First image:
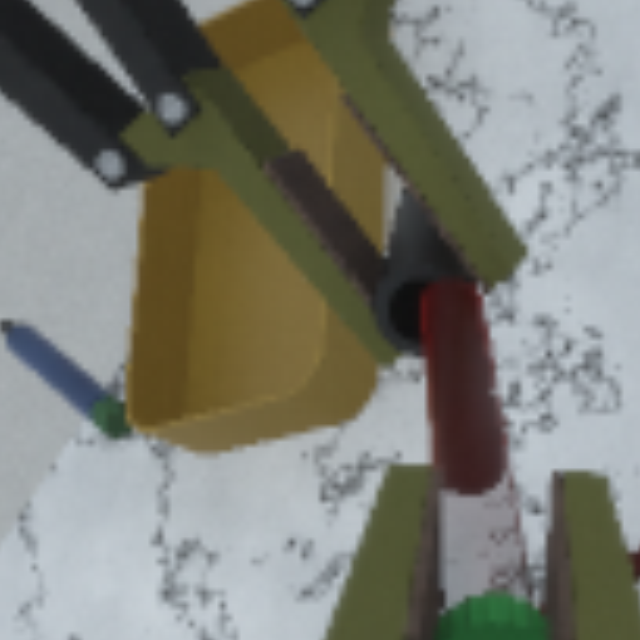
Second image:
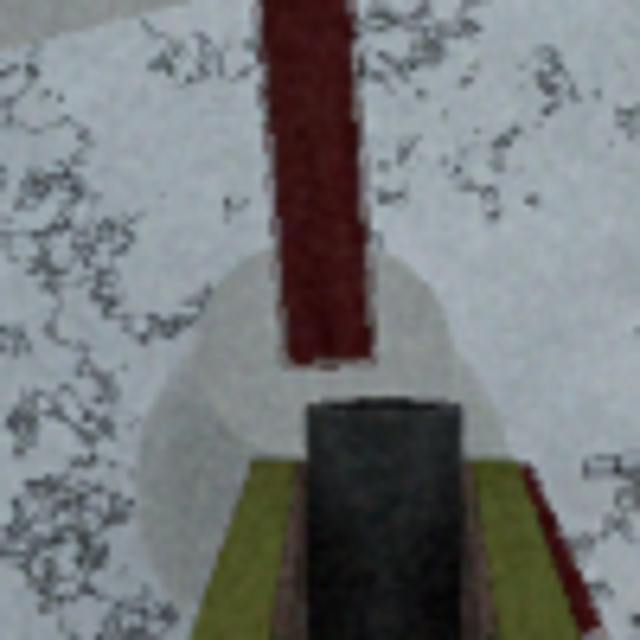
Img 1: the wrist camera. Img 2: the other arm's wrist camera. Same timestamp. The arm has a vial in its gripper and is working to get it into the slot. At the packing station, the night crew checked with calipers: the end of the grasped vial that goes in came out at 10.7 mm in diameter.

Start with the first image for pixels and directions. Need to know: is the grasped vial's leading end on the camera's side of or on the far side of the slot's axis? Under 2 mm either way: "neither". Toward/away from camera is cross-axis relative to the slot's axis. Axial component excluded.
camera's side

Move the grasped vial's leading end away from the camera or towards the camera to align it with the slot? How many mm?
away, 3.5 mm

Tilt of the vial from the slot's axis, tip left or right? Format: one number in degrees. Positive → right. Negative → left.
-6
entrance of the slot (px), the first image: (422, 311)
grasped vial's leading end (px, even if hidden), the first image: (452, 306)
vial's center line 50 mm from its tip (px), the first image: (470, 458)
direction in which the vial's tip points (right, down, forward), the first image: [-0.08, -0.59, 0.80]
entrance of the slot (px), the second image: (384, 406)
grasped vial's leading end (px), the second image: (330, 369)
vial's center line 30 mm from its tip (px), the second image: (309, 75)
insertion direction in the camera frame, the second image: [0.00, 0.97, 0.24]
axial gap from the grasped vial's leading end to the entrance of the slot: 3.8 mm
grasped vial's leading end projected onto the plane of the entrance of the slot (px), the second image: (330, 405)
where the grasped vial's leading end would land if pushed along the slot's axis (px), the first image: (453, 297)

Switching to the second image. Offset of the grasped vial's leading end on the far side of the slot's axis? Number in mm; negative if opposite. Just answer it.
1.3

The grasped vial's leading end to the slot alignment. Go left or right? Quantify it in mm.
right, 5.8 mm

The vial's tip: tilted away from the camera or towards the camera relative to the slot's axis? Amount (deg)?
towards, 4°
